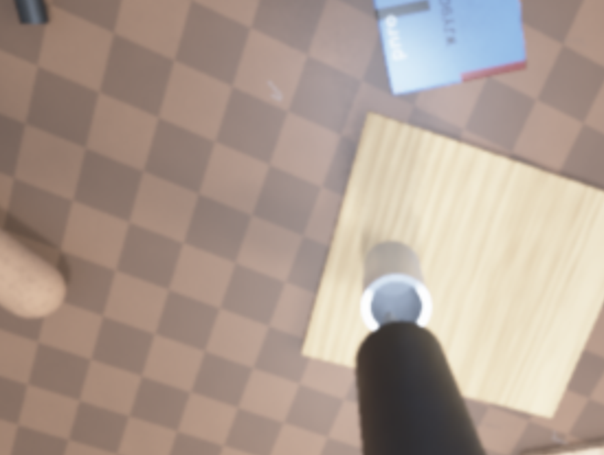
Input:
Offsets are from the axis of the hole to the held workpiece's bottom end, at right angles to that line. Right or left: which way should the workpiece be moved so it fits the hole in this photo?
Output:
right
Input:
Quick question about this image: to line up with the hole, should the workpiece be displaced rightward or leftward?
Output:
It should be displaced rightward.
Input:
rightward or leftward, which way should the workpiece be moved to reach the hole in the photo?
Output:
rightward
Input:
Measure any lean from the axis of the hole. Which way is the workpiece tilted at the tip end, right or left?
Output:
Left
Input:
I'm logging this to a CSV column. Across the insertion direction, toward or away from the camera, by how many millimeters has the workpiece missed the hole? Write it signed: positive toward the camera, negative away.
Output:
-2.0
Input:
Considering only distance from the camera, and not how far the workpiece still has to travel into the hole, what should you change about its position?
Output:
Move it closer to the camera
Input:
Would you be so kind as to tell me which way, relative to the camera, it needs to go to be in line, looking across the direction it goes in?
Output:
Toward the camera
